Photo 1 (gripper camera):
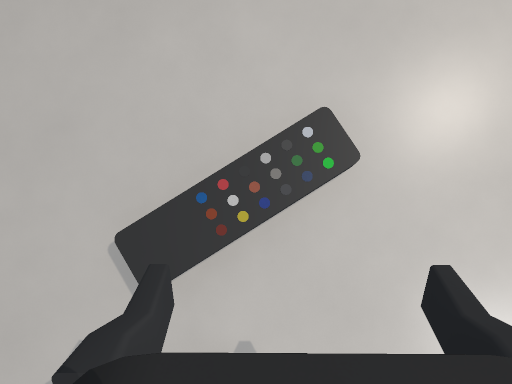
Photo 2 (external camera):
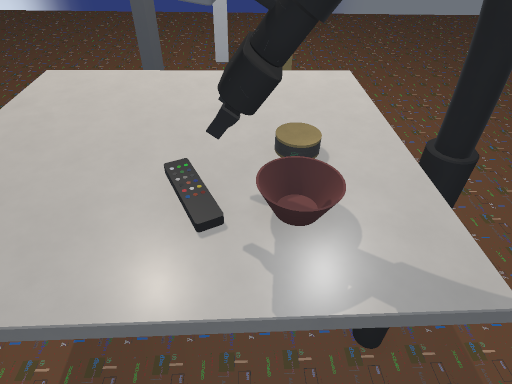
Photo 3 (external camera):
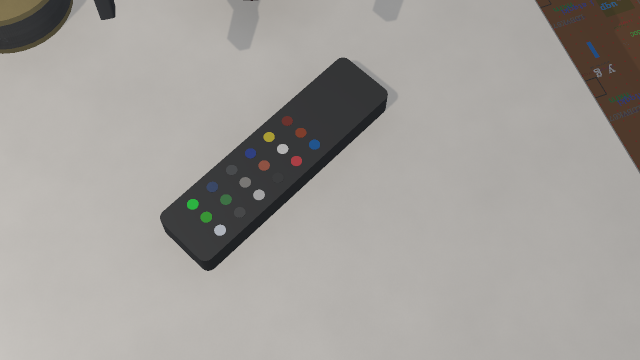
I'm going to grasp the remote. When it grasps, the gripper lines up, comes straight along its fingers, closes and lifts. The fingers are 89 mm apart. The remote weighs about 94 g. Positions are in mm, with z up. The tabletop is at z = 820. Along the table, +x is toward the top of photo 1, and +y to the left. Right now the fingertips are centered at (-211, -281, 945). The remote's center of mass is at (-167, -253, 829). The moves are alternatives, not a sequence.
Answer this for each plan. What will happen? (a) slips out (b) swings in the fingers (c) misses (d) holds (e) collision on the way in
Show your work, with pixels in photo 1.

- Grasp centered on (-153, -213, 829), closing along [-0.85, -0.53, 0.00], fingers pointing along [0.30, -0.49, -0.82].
Open fingertips: (144, 121) and (212, 234)
Their height above the table: 9 mm
Way in: a finger hits the remote at (192, 257).
Answer: e

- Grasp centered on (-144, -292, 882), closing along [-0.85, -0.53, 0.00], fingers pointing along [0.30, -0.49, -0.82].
Open fingertips: (261, 76) and (353, 215)
Their height above the table: 62 mm
Way in: clear.
Between the pads: nothing. They close 48 mm short of it.
Answer: c

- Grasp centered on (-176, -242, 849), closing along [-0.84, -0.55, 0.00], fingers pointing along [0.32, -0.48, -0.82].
Open fingertips: (179, 149) and (259, 273)
Their height above the table: 29 mm
Way in: clear.
Between the pads: nothing. They close 7 mm short of it.
Answer: c

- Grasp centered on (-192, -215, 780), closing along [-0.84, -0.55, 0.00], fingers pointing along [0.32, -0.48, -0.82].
Open fingertips: (161, 189) and (223, 287)
Their height above the table: -40 mm
Way in: a finger hits the table at (93, 206).
Answer: e

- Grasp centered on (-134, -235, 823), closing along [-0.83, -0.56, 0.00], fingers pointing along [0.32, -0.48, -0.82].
Open fingertips: (177, 99) and (249, 205)
Their height above the table: 3 mm
Way in: a finger hits the remote at (225, 230).
Answer: e

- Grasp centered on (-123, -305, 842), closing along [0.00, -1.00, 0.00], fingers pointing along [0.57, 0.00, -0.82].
Open fingertips: (250, 126) and (391, 126)
Their height above the table: 22 mm
Way in: clear.
The fingers overlap it by 1 mm from their tips.
They meet a corner or a slope.
That's too steep for friction to hold.
Answer: a
